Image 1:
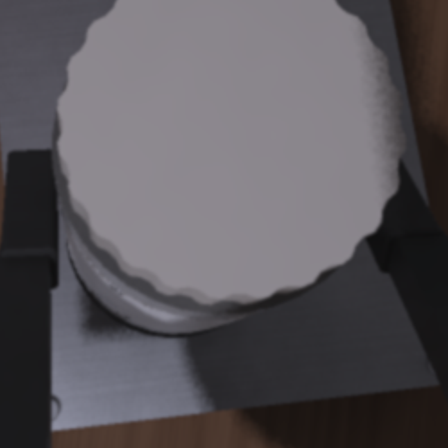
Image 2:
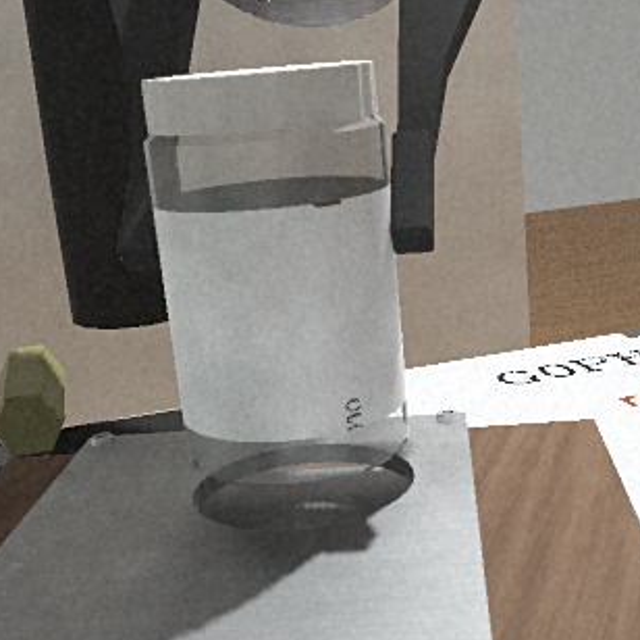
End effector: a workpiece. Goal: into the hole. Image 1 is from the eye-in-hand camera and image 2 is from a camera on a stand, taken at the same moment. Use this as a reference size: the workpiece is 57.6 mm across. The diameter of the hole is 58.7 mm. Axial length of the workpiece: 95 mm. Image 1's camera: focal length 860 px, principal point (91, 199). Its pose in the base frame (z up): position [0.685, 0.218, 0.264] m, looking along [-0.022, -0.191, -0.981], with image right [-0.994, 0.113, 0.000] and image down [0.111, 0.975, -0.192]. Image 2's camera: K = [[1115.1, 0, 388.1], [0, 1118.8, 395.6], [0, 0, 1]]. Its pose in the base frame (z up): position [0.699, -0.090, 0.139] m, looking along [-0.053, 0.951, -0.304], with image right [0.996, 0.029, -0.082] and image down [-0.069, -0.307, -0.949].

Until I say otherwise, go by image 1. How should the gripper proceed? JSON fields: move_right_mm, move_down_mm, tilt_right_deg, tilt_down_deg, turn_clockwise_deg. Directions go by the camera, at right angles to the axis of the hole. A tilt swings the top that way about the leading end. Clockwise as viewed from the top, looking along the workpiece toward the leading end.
{"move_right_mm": 0.1, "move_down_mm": 0.2, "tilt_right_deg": 0, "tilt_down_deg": 0, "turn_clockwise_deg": 0}
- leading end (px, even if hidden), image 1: (174, 223)
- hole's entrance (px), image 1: (171, 230)
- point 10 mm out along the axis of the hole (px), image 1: (174, 224)
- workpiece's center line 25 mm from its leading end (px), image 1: (184, 206)
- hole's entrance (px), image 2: (304, 483)
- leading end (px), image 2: (300, 448)
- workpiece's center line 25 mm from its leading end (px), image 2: (290, 356)
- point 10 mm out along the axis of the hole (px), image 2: (300, 447)
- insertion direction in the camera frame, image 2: [0.08, 0.95, 0.30]
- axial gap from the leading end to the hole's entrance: 10 mm
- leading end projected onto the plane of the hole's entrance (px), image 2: (304, 483)
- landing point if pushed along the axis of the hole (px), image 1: (171, 229)
